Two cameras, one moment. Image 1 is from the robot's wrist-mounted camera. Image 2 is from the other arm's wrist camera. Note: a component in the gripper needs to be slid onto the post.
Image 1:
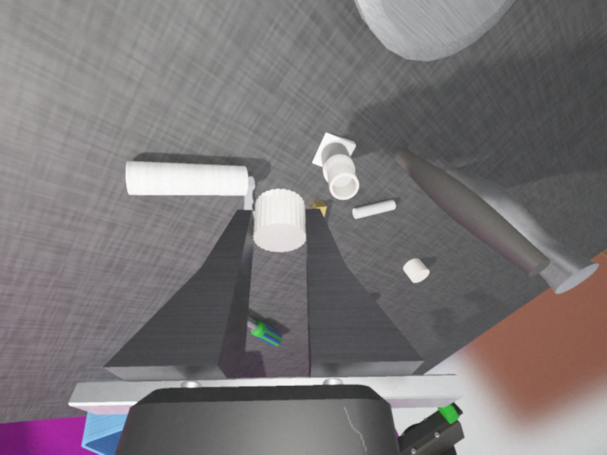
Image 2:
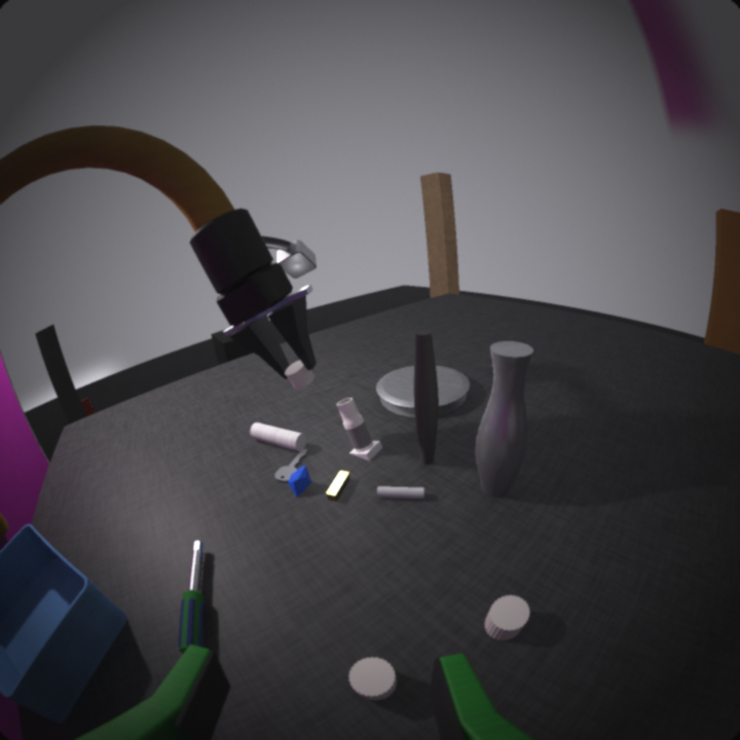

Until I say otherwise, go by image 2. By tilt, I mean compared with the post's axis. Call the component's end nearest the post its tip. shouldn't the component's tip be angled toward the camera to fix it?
yes

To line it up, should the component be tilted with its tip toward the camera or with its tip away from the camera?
Tilt it 18° with its tip toward the camera.

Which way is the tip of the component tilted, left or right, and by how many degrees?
Right, 9 degrees

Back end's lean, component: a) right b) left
b

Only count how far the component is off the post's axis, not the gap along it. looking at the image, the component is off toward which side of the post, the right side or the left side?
the left side

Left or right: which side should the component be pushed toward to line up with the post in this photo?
right

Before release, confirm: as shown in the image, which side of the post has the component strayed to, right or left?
Left

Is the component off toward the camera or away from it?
away

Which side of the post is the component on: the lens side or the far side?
the far side

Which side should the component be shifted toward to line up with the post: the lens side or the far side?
the lens side
